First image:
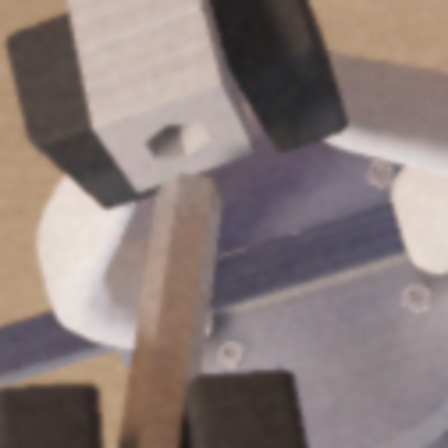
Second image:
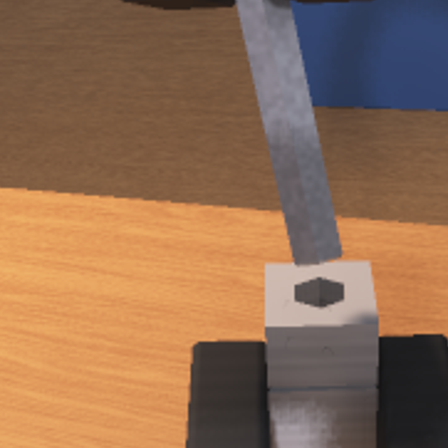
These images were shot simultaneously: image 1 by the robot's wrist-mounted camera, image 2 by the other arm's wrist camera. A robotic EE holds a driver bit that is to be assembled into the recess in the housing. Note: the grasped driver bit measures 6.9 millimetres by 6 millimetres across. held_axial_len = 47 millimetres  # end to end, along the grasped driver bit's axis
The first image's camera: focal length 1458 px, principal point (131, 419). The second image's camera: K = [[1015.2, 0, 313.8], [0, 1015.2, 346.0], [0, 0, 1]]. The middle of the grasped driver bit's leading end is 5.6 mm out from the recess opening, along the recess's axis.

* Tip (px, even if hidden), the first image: (190, 192)
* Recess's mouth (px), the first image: (177, 140)
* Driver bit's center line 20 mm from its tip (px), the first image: (171, 332)
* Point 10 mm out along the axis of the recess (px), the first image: (195, 222)
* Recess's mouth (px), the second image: (319, 292)
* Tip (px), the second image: (319, 260)
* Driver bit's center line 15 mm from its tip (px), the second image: (292, 138)
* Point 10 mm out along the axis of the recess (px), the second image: (318, 222)
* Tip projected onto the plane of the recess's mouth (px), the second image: (319, 299)
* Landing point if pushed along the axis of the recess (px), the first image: (180, 147)
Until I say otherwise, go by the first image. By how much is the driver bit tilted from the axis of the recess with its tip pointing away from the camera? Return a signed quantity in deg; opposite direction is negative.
20
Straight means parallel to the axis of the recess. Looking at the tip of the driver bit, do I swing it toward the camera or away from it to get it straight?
Toward
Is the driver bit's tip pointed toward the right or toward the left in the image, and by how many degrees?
Toward the right, 14°
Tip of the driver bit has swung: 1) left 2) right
2
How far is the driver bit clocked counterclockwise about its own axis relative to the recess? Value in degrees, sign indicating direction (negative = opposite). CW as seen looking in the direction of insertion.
1
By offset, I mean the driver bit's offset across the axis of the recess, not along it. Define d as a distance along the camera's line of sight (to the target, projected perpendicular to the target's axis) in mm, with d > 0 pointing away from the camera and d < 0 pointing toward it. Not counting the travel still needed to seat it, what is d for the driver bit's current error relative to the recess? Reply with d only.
1.5
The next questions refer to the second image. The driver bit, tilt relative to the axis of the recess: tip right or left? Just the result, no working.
Right
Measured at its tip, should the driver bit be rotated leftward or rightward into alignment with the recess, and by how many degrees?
Leftward, 11°
